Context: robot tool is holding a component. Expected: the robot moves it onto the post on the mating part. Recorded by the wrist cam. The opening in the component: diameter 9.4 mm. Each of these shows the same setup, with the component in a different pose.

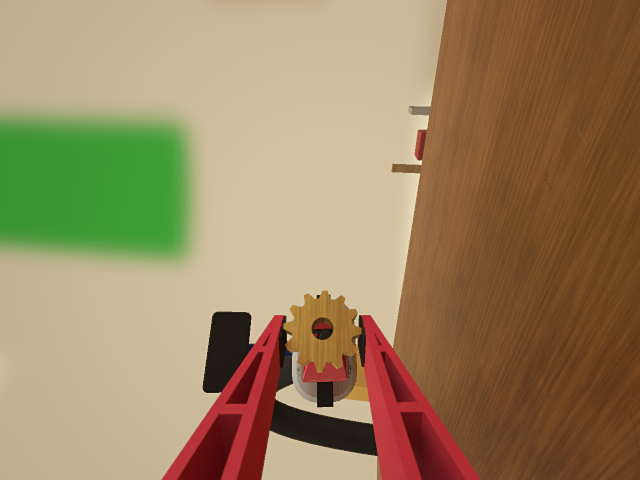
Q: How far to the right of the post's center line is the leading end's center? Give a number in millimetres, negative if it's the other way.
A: -2

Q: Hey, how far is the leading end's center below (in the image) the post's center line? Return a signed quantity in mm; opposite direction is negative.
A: -2

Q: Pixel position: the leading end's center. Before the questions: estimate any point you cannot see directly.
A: (322, 333)

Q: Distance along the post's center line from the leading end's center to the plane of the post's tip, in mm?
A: Hard to tell from nearly end-on: roughly 0 to 11 mm. A look from the side would settle it.

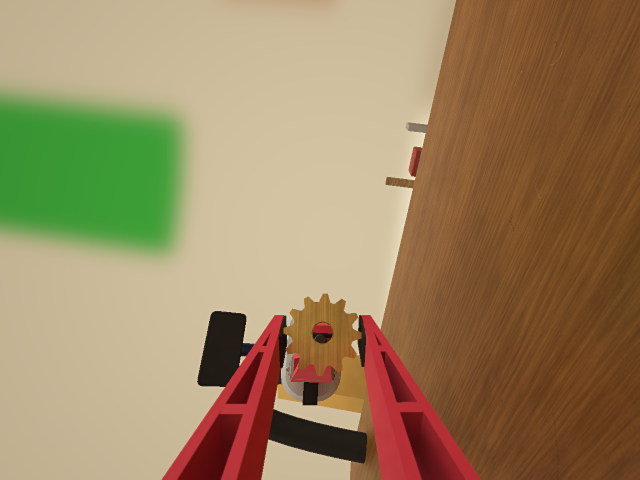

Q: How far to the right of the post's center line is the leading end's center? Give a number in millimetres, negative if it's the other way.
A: 0

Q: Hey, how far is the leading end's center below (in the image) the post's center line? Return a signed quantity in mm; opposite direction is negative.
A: -2

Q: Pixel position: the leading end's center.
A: (322, 333)

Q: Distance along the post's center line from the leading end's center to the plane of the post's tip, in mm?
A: Hard to tell from nearly end-on: roughly 21 to 39 mm. A look from the side would settle it.

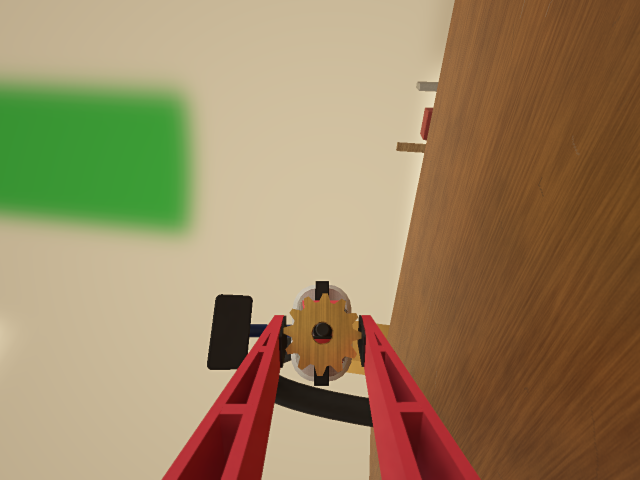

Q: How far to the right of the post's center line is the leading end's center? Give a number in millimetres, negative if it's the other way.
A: 0

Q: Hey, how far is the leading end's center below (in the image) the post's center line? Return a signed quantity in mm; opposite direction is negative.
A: 2

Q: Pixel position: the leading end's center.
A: (322, 333)

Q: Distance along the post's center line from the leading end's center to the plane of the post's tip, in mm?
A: Hard to tell from nearly end-on: roughly 4 to 21 mm. A look from the side would settle it.
